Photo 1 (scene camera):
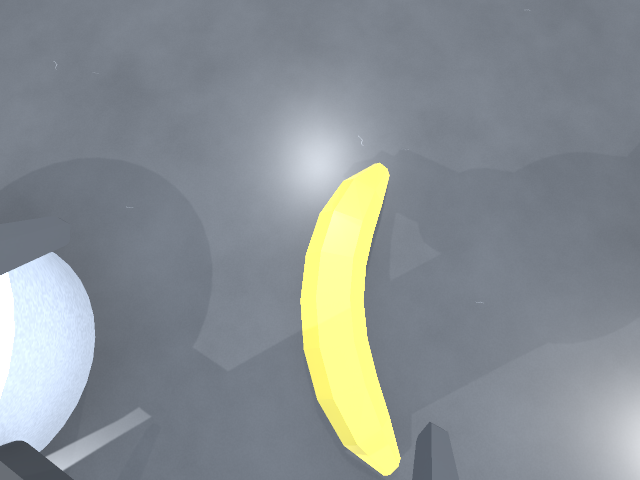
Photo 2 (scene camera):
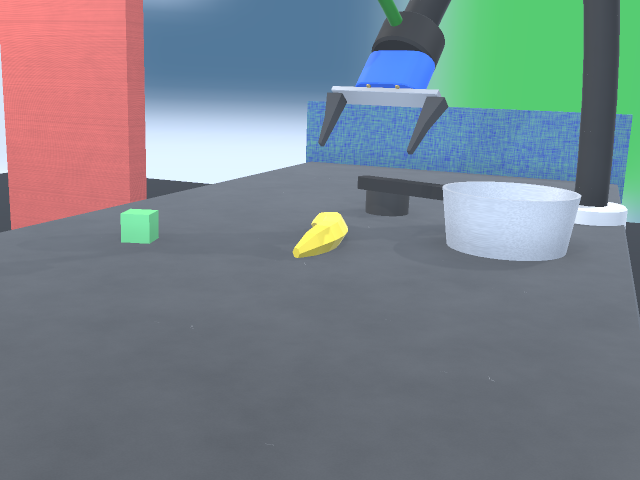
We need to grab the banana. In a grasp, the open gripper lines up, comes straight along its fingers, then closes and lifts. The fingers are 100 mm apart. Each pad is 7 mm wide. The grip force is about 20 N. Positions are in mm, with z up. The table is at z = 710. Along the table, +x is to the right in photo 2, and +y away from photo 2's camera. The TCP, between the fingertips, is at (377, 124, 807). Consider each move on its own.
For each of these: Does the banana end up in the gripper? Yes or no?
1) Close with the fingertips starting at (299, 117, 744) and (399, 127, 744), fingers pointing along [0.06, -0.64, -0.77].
No
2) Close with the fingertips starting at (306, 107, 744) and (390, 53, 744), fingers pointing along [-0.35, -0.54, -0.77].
No
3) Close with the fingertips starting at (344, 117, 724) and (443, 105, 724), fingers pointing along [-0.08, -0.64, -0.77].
No
